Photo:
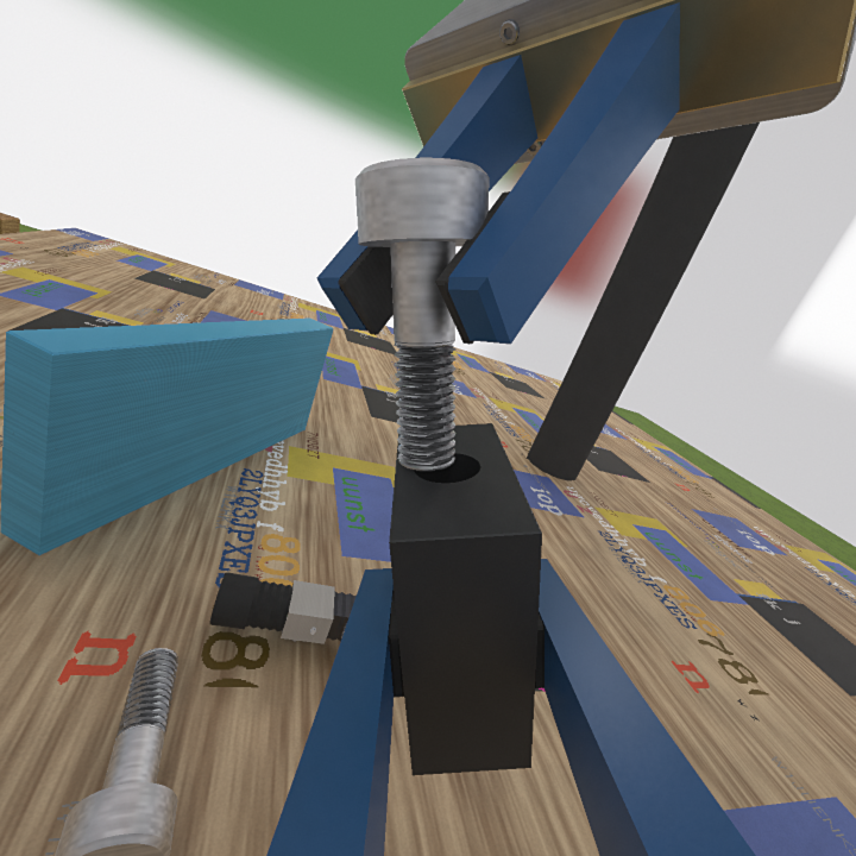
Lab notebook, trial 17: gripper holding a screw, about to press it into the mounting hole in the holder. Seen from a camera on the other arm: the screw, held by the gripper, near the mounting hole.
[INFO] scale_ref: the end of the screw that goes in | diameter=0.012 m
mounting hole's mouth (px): (447,467)
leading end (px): (426,460)
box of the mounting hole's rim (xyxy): [414, 453, 480, 483]
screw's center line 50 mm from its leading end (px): (422,191)
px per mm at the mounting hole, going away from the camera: 2.2
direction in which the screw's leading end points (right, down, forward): [0.02, 0.95, 0.31]
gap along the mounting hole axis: 1 mm
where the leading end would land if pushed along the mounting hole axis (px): (426,463)

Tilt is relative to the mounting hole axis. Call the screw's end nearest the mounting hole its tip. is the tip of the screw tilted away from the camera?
no

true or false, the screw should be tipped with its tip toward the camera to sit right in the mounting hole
false

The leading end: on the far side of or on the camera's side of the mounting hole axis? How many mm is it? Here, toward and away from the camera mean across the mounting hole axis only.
far side, 2 mm

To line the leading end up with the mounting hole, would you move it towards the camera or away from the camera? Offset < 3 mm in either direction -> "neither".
neither

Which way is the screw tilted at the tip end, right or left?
Left

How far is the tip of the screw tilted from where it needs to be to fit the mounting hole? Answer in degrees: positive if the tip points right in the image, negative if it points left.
-2°

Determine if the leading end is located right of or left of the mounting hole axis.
left

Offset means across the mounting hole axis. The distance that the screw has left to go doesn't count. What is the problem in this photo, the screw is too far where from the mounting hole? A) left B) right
A
